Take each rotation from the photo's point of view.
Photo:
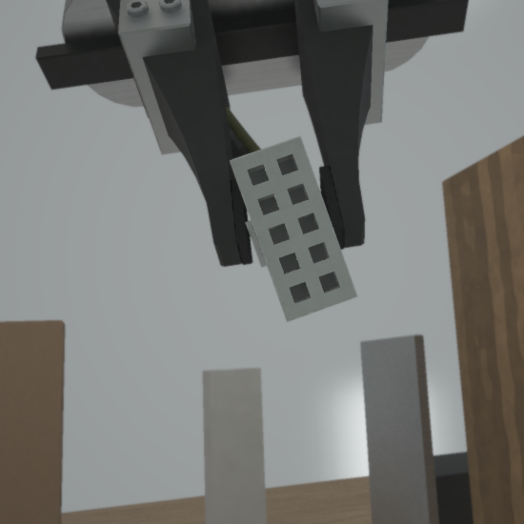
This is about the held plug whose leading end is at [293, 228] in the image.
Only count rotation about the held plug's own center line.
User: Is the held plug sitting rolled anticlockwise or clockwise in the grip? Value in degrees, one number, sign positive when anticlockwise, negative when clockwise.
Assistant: 10.8
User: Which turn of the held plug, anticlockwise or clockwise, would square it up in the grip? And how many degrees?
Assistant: Clockwise, 10.8°
